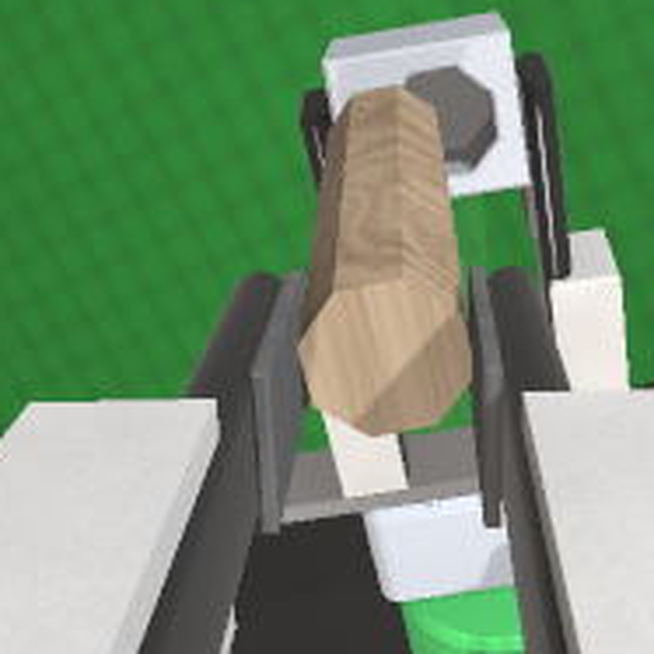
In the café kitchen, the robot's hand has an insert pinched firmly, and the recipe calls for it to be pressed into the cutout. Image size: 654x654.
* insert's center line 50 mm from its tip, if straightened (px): [380, 201]
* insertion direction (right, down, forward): [-0.02, -0.36, 0.93]
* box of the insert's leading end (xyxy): [330, 85, 442, 193]

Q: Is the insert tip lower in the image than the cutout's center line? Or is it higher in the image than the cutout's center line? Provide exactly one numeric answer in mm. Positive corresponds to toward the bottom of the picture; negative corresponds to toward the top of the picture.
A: 2.0

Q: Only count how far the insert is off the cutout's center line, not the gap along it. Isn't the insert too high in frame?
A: No
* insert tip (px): [386, 140]
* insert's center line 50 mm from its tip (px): [386, 229]
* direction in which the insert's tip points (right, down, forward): [-0.04, -0.45, 0.89]
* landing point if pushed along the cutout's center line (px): [386, 134]

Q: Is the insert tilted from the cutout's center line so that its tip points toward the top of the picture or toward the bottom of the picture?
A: up
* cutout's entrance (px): [442, 125]
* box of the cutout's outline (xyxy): [387, 69, 496, 178]
